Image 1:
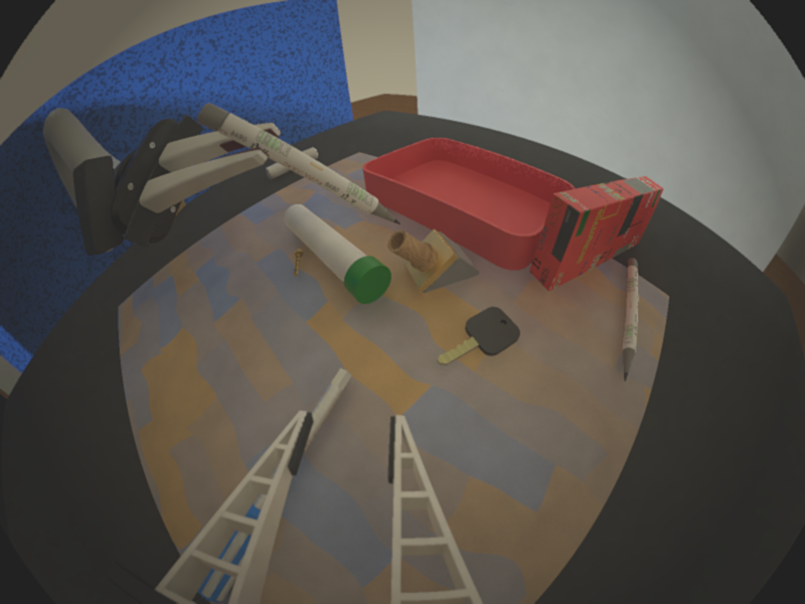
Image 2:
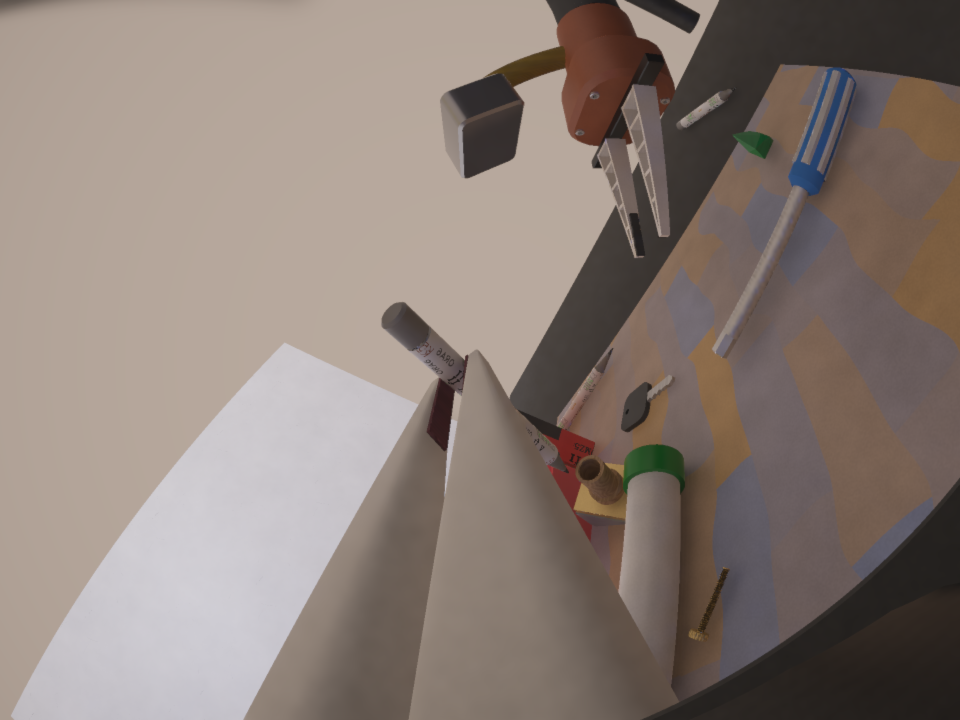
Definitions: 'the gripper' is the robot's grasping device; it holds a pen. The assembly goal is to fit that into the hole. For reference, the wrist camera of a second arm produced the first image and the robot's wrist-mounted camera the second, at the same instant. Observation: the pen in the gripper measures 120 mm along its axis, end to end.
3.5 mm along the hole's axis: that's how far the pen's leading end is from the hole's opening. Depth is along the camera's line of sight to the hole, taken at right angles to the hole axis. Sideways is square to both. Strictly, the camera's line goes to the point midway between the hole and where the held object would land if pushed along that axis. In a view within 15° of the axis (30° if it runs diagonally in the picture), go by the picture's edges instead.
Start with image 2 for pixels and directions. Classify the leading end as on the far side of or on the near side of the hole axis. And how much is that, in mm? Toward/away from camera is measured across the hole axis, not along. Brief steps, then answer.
Image 2: leading end at [568, 472], hole at [589, 469]
Image 1: leading end at [399, 223], hole at [396, 240]
Let g be the gap along the axis, d the offset away from image 2's camera, and s the offset downward in image 2
s ≈ 7.9 mm
In image 2 it looks 6.1 mm out along the axis: 0.5 g + 0.86 d - 0.03 s = 6.1
In image 1 it looks 3.5 mm out along the axis: 0.79 g - 0.46 d + 0.4 s = 3.5
Solving: g = 3.5 mm, d = 5.3 mm
=> Far side, 5.3 mm
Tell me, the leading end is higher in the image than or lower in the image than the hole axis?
Lower
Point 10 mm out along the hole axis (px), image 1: [384, 233]
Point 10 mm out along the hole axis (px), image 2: [581, 461]
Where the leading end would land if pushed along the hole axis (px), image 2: [571, 475]
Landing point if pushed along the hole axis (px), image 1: [403, 226]
